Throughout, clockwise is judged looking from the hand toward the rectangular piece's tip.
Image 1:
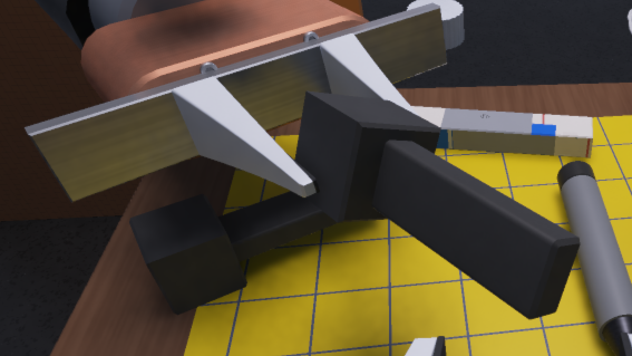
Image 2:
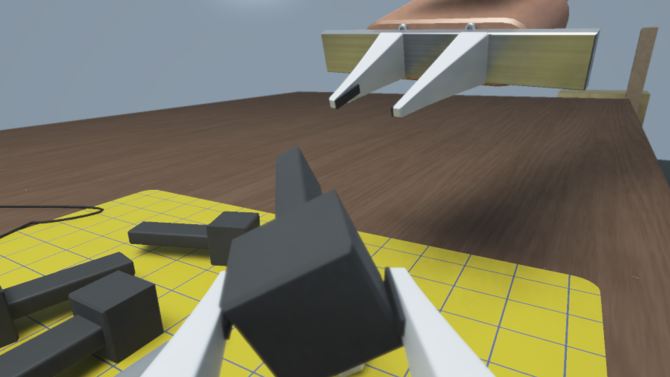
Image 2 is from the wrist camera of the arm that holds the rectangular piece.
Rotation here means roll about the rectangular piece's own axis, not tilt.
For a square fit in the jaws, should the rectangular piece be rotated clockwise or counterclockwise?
clockwise
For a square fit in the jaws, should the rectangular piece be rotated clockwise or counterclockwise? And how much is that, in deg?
26 degrees clockwise
